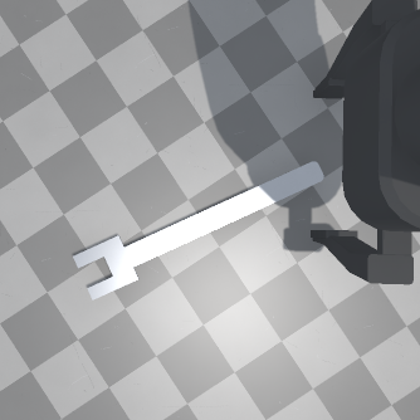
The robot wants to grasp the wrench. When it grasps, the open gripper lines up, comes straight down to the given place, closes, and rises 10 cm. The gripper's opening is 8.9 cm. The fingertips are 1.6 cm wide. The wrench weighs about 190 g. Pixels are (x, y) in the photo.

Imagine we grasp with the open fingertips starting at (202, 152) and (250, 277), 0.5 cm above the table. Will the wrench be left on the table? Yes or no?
No
